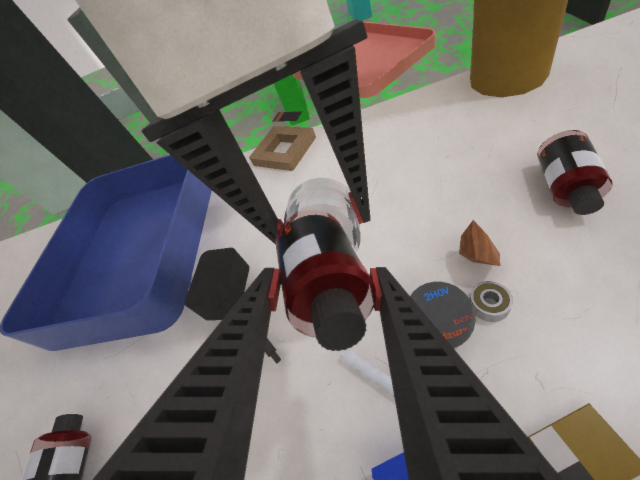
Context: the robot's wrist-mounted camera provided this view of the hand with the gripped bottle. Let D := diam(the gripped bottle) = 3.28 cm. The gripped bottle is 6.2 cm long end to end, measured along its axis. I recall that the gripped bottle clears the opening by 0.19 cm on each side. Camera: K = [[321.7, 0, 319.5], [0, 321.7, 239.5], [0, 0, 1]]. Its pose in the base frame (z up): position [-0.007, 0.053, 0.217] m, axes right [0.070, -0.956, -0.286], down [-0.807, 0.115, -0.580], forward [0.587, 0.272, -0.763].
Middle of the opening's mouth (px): (321, 239)
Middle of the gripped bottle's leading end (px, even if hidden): (309, 239)
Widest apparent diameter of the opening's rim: 70 px
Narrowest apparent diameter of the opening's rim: 60 px
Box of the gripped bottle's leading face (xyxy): [279, 212, 338, 265]
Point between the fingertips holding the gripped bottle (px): (324, 274)
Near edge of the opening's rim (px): (323, 207)
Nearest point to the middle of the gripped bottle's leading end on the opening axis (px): (321, 252)
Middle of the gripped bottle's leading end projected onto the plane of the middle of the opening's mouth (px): (310, 227)
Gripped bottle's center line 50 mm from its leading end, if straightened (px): (304, 313)
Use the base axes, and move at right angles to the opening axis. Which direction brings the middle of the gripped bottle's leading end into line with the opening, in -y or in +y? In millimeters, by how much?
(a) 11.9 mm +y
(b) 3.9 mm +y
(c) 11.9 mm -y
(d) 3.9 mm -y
d
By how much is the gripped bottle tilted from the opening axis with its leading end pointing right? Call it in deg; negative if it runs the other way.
-11
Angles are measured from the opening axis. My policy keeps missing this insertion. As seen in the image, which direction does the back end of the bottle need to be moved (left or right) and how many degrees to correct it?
Left, 11 degrees
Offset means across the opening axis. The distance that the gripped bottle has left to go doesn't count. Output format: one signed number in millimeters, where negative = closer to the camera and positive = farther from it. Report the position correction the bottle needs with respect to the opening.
6.7
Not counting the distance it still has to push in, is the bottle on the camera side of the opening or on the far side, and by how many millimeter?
On the camera side, 6.7 mm.
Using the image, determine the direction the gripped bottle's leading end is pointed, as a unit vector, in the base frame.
[0.87, 0.36, -0.33]
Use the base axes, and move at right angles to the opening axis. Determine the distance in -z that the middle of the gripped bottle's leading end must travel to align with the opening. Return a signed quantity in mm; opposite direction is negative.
7.8
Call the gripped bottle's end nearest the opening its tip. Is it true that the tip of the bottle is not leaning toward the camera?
Yes
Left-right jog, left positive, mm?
-6.0 mm
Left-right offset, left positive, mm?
6.0 mm
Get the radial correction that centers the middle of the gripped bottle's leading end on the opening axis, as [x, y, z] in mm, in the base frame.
[-2.4, -3.9, -7.8]
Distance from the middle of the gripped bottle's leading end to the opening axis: 9.0 mm
